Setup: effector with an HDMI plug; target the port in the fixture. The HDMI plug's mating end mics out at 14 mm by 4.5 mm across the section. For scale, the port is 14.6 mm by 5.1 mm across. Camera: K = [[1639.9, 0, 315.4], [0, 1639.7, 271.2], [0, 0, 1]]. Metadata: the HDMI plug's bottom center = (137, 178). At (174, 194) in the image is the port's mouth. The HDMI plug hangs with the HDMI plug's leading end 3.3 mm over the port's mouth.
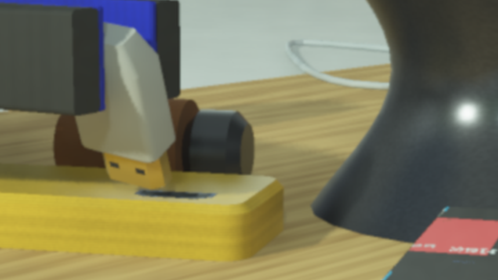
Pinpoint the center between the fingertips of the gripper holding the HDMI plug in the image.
(129, 55)
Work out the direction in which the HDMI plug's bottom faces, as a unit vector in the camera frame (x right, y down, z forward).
[0.11, 0.74, 0.66]
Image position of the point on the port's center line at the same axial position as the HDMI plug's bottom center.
(174, 178)
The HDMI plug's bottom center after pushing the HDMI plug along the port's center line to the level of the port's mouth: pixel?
(137, 194)
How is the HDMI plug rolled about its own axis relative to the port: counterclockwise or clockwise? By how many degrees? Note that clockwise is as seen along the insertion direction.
16.9° clockwise
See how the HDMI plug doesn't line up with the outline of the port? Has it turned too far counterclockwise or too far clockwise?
clockwise
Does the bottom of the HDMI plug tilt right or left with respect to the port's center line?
right
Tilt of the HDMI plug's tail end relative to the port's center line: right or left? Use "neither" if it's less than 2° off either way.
left
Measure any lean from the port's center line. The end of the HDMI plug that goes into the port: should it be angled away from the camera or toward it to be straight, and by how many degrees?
Toward the camera, 27.5°
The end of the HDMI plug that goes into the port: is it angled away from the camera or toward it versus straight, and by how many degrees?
Away from the camera, 27.5°
